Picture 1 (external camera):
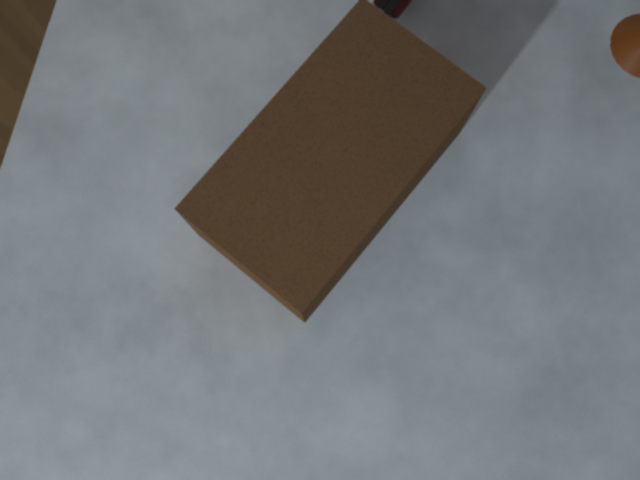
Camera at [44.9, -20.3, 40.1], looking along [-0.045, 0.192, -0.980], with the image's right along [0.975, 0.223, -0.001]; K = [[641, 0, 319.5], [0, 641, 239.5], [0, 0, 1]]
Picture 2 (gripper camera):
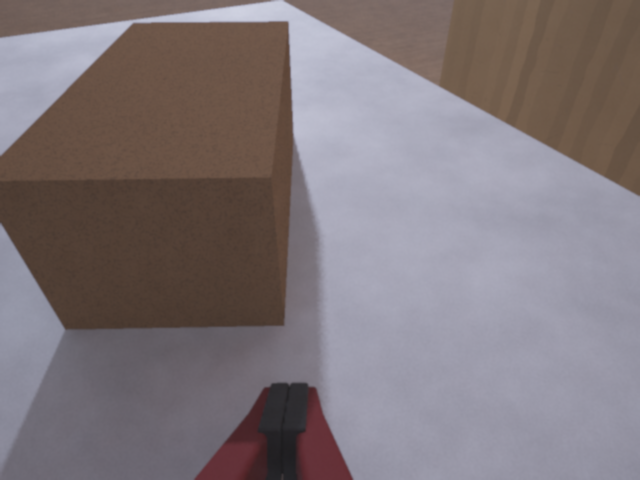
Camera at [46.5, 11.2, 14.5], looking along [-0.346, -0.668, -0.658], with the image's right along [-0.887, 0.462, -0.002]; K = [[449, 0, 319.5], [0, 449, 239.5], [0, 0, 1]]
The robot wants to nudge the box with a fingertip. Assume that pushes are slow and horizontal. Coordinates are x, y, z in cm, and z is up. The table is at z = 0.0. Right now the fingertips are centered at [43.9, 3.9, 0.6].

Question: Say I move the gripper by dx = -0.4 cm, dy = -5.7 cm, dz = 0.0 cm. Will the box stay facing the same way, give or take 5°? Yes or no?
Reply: Yes
